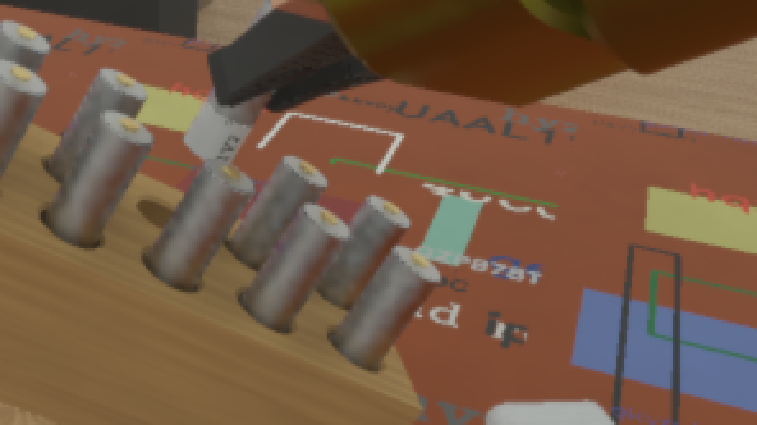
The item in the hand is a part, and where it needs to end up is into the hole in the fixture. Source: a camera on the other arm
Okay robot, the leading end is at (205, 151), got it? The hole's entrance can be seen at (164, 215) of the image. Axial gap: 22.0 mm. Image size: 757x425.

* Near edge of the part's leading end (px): (201, 159)
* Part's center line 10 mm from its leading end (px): (224, 121)
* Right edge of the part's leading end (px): (228, 165)
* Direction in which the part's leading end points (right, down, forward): [-0.48, 0.81, 0.33]
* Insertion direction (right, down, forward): [-0.49, 0.81, 0.33]
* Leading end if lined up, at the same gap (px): (203, 150)
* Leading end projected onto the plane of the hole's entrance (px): (166, 216)
